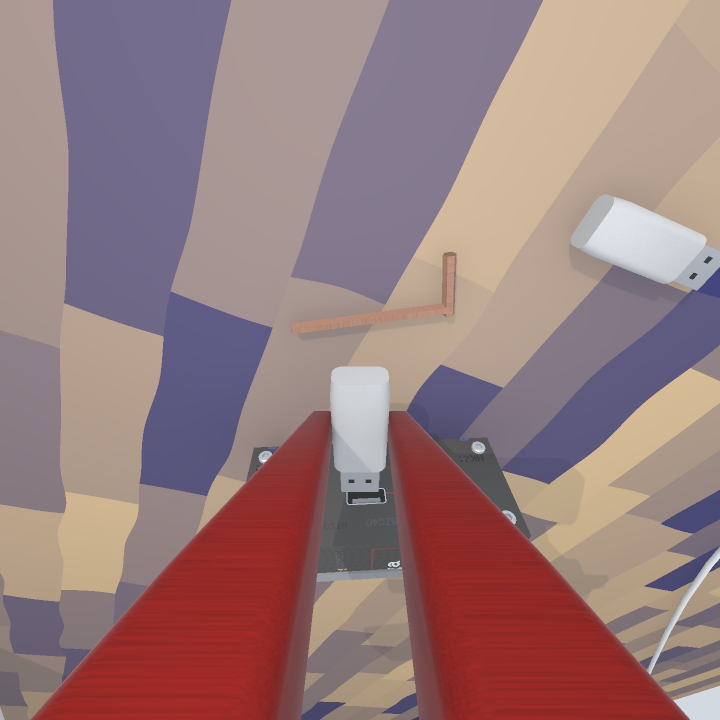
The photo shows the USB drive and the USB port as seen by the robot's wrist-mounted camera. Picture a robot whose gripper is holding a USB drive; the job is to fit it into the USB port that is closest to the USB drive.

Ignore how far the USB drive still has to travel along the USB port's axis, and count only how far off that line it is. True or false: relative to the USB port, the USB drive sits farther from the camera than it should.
False
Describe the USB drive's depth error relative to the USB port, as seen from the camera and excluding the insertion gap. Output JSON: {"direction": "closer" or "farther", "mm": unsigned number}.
{"direction": "closer", "mm": 1.9}
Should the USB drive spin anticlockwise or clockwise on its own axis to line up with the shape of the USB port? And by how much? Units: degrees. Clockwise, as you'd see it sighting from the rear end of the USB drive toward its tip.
3° anticlockwise
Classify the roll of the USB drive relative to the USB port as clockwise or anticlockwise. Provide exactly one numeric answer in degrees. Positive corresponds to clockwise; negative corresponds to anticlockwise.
3
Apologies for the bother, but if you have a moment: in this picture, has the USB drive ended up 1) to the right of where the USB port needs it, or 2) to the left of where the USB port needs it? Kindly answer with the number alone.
2
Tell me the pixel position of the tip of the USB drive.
(360, 486)
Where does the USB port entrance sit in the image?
(366, 496)
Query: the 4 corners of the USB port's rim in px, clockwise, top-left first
(347, 490), (383, 488), (385, 502), (347, 504)
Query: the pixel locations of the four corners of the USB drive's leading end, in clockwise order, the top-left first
(341, 480), (378, 480), (378, 492), (341, 492)
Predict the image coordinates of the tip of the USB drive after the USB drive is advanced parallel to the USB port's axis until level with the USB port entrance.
(360, 501)
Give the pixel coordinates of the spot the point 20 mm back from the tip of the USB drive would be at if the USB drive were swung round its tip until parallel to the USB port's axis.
(360, 444)
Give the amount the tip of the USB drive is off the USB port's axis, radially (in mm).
2.8
